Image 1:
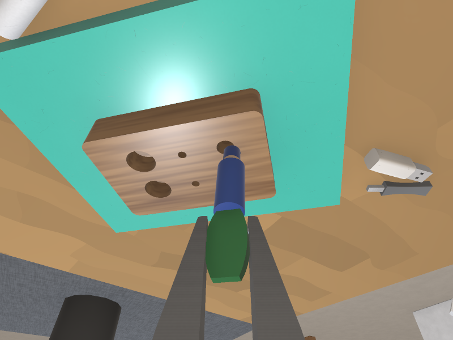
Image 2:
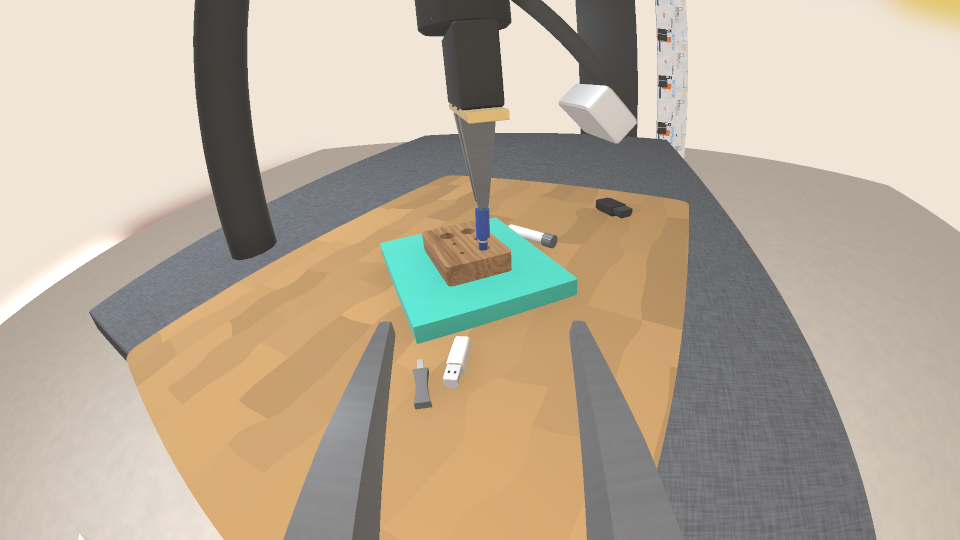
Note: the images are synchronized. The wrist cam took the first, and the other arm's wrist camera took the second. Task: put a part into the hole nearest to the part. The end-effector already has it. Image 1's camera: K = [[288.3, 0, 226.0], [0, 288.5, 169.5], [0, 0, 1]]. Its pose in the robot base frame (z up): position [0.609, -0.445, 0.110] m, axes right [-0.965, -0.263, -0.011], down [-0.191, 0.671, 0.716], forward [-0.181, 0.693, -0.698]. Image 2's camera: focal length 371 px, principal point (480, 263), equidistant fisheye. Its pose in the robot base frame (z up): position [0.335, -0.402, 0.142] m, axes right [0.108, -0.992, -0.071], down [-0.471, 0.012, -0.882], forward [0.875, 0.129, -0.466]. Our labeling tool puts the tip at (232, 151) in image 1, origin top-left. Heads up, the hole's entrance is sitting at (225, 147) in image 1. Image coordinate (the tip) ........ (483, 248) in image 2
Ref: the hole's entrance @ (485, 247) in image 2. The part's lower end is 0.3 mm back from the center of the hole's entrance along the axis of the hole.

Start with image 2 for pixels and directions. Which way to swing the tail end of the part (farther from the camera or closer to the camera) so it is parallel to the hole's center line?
closer
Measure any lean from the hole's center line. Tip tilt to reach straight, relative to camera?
2° away from the camera.
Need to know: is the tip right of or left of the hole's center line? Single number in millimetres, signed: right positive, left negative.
-2
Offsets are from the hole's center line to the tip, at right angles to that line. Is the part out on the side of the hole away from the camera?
No
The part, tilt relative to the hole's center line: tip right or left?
left
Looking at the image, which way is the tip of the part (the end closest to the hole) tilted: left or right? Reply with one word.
left
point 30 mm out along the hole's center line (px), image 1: (224, 206)
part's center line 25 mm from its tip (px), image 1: (229, 197)
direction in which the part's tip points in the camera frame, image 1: [0.04, -0.68, 0.73]
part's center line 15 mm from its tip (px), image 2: (482, 230)
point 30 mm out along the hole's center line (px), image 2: (482, 210)
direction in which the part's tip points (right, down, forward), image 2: [0.03, 0.90, 0.43]
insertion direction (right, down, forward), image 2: [0.07, 0.88, 0.47]
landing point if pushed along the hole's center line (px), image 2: (483, 249)
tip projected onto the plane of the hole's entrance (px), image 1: (232, 151)
